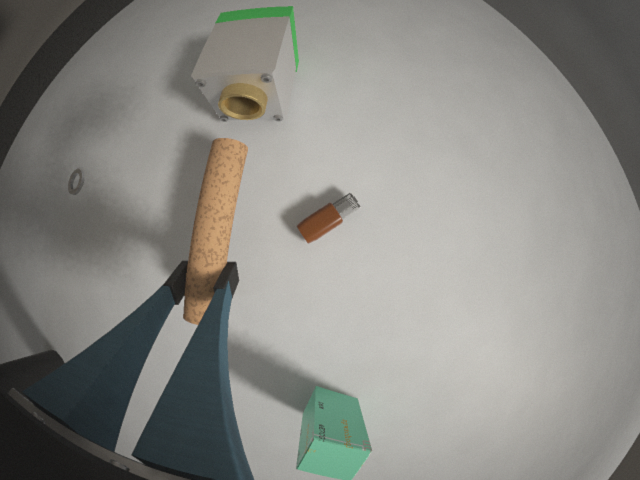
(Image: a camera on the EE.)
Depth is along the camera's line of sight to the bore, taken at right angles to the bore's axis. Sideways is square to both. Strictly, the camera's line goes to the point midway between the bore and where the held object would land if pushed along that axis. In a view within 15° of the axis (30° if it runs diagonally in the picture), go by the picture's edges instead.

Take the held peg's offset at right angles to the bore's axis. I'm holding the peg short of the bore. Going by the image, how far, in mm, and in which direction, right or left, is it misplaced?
1 mm, left
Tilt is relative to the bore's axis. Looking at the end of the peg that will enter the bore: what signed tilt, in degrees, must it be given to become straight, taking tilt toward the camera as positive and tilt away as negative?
-2.4°
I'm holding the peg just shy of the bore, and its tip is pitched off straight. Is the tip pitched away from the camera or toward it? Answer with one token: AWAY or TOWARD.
TOWARD
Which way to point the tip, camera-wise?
Away from the camera.
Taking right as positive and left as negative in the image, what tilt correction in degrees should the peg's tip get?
-2.6°
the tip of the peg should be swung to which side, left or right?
left
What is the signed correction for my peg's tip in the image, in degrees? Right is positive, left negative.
-2.6°
